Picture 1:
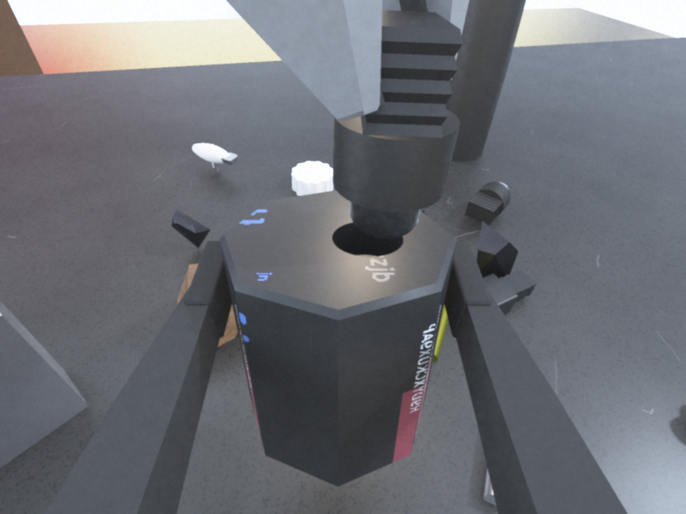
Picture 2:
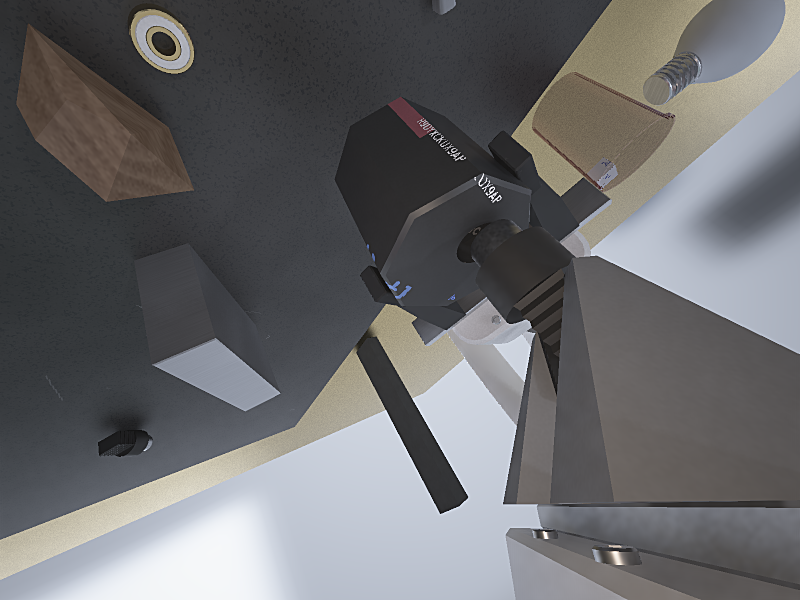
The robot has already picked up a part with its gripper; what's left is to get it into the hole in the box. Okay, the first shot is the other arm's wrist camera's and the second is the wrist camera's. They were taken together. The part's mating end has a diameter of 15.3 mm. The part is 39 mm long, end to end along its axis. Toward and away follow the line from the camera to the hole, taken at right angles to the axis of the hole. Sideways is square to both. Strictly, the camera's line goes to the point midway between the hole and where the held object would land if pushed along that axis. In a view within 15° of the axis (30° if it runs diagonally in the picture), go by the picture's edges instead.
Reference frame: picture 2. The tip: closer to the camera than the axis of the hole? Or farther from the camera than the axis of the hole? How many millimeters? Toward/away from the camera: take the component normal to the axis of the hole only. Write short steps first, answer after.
Picture 2: tip at [490, 238], hole at [479, 244]
Picture 1: tip at [383, 220], hole at [367, 237]
Let g be the gap along the axis, d the offset away from picture 2's camera, and s the offset to the right in picture 2
s ≈ 3.4 mm
In picture 2 it looks 0.7 mm out along the axis: 0.82 g + 0.58 d - 0.01 s = 0.7
In picture 1 it looks 4.0 mm out along the axis: 0.87 g - 0.5 d + 0.02 s = 4.0
Solving: g = 2.9 mm, d = -2.8 mm
So: 2.8 mm closer
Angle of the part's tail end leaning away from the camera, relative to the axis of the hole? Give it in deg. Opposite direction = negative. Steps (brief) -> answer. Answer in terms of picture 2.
If it were straight, the part would be seen about 55° from end-on
It's seen about 61° from end-on
Its tail end leans 61 - 55 = 6° farther from the camera, so its tip points closer to the camera
So: 6
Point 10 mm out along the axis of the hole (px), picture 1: [369, 196]
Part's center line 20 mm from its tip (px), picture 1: [394, 133]
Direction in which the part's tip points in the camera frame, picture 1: [-0.04, 0.77, 0.63]
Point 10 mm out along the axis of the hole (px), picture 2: [497, 265]
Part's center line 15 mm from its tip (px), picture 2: [523, 273]
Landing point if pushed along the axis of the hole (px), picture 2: [484, 232]
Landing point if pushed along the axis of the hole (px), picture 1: [382, 231]
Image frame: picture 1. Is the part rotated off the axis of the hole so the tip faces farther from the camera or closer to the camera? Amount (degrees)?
6° farther
